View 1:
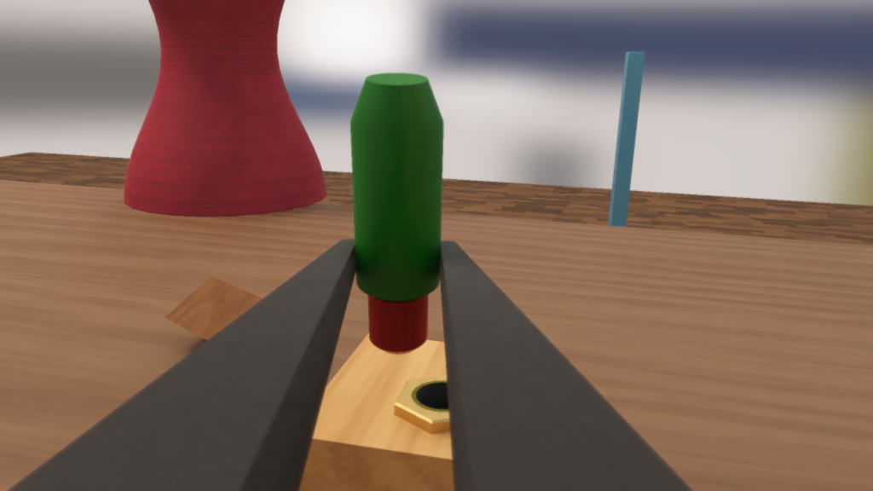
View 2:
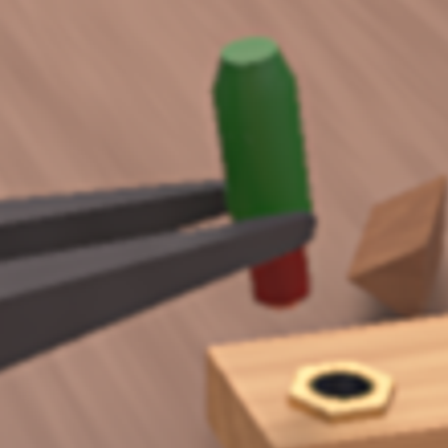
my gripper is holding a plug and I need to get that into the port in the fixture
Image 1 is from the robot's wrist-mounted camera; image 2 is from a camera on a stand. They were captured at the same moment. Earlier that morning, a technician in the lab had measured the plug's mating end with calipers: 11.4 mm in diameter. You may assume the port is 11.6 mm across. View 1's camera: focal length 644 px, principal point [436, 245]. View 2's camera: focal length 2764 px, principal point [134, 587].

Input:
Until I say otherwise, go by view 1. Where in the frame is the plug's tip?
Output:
[398, 342]
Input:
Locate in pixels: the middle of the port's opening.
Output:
[442, 395]
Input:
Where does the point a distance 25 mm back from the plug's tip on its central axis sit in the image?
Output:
[397, 225]
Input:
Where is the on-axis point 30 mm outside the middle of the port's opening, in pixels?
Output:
[447, 261]
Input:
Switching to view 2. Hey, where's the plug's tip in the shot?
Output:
[283, 299]
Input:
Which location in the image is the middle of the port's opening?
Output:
[341, 385]
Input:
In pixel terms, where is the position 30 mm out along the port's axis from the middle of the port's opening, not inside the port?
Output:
[348, 238]
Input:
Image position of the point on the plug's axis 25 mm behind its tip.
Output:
[266, 180]
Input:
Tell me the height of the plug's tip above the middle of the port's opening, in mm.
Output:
15.7 mm
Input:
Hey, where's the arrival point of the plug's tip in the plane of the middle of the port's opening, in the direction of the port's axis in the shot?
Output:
[280, 374]
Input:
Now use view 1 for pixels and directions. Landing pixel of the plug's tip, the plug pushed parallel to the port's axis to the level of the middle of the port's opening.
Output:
[397, 413]
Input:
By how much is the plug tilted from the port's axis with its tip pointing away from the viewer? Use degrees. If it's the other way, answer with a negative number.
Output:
9
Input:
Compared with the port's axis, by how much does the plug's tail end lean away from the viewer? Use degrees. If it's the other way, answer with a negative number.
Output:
-9
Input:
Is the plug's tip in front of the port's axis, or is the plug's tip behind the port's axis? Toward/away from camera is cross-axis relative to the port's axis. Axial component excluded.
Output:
In front
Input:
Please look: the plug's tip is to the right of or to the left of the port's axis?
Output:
Left
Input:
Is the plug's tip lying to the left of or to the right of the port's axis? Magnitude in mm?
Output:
Left, 9.3 mm
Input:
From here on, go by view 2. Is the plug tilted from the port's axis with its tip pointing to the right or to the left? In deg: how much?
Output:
Right, 8°
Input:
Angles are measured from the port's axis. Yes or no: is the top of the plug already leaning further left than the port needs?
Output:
yes
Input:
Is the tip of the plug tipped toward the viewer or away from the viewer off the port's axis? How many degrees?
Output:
Away, 5°
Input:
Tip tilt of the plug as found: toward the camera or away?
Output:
As found, the tip is tilted 5° away from the camera.
